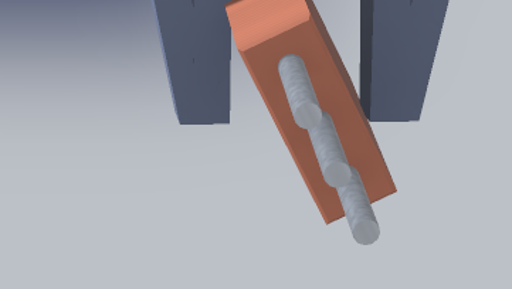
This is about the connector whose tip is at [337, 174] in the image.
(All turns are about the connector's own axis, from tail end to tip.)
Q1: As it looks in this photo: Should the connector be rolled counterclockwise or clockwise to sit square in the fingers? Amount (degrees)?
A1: clockwise, 27°

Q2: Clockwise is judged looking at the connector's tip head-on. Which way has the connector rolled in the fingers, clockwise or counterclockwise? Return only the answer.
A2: counterclockwise

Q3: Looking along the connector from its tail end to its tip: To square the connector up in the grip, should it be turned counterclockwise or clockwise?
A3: counterclockwise
